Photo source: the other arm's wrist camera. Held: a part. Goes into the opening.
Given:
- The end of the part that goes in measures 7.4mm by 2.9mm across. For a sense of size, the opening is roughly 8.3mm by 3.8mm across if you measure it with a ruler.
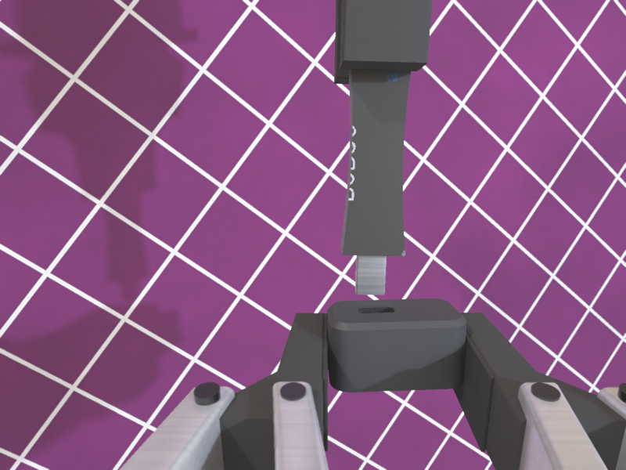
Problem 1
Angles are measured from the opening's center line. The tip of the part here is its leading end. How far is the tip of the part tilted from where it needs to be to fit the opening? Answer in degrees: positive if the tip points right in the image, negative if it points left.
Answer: -2°
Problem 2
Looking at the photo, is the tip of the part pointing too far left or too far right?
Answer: It's pointing too far left.
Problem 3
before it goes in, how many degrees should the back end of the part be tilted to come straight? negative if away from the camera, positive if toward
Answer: +3°
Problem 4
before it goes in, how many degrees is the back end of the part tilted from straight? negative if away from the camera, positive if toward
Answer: -3°
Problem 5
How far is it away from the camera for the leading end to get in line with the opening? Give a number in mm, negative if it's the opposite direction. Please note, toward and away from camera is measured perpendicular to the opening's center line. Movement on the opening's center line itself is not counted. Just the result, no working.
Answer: -10
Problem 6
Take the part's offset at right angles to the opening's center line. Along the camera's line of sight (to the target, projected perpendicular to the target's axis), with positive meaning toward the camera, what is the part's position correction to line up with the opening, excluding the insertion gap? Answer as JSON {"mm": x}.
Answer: {"mm": 10}
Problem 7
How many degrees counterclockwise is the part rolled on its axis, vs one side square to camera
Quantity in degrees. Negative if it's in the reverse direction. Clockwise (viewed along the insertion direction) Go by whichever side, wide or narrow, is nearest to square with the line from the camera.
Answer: 8
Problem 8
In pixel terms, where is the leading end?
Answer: (369, 293)
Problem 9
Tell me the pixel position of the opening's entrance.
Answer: (376, 309)
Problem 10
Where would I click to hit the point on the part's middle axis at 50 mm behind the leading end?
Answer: (378, 92)
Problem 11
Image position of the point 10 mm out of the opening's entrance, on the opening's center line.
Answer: (377, 268)
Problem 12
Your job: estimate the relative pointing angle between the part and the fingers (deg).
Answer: 0 deg
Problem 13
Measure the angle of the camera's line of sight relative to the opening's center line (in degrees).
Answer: 68 deg
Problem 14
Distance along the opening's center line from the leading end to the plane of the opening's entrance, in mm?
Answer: 0 mm
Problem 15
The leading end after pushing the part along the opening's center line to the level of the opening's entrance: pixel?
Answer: (369, 294)
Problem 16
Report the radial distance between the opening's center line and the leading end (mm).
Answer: 10 mm
